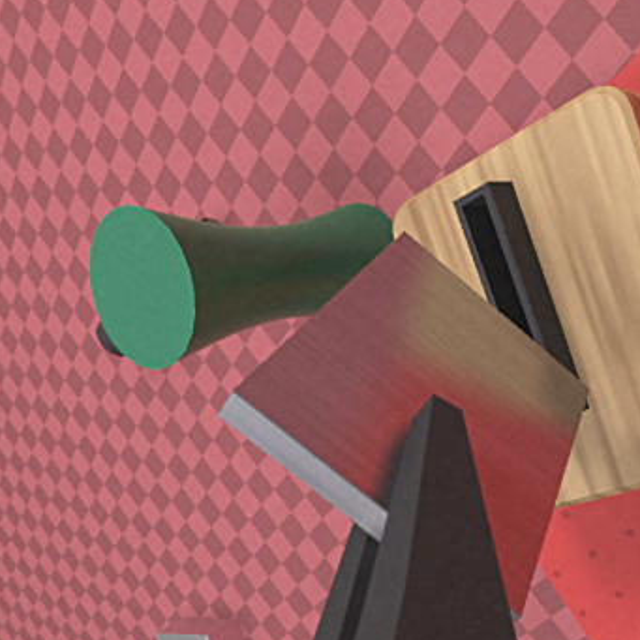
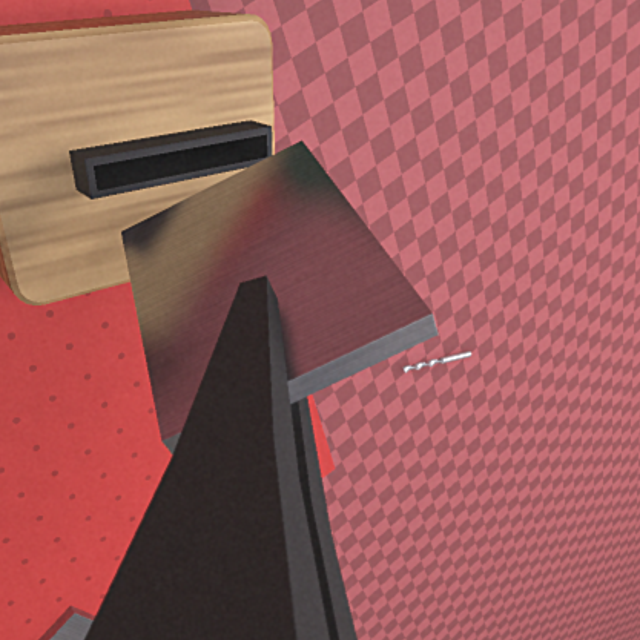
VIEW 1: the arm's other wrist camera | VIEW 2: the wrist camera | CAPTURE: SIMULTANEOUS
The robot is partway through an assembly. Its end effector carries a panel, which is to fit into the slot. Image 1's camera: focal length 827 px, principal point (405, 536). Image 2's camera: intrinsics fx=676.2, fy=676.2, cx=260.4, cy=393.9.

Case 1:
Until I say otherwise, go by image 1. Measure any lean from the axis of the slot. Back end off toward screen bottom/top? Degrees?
Toward screen bottom, 17°
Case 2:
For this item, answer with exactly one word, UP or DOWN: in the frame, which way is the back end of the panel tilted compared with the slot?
DOWN
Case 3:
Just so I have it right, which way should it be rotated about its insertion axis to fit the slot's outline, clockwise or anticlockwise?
Clockwise
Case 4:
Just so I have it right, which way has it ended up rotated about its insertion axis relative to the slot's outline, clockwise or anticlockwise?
Anticlockwise
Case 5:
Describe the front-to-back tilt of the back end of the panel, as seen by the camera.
Leaning toward the camera
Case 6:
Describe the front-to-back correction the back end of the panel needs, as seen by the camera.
Leaning away from the camera
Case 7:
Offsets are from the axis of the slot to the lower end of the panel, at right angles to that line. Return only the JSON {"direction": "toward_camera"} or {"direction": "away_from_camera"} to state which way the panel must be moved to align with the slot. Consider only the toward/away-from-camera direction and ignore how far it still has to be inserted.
{"direction": "away_from_camera"}
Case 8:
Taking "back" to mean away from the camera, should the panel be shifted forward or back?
back
